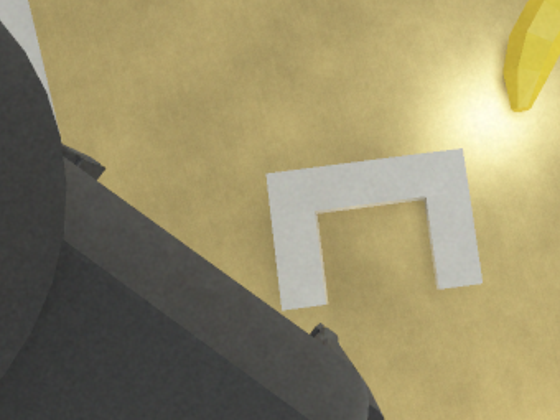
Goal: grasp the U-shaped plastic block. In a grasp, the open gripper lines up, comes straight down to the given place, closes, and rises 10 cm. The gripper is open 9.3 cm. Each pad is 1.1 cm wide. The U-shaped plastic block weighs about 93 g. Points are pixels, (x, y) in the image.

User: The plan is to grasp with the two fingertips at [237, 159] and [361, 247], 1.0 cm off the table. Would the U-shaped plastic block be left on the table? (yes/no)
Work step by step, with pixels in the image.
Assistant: Way in: clear.
The fingers overlap it by 0.7 cm from their tips.
Width at the pads: 4.3 cm
Once gripped, the pads press on it about 20° from head-on.
Weight: about 93 g
Center of mass: [372, 216], 4.7 cm horizontally from the middle of where it's gripped
The pads can hold that.
Answer: no
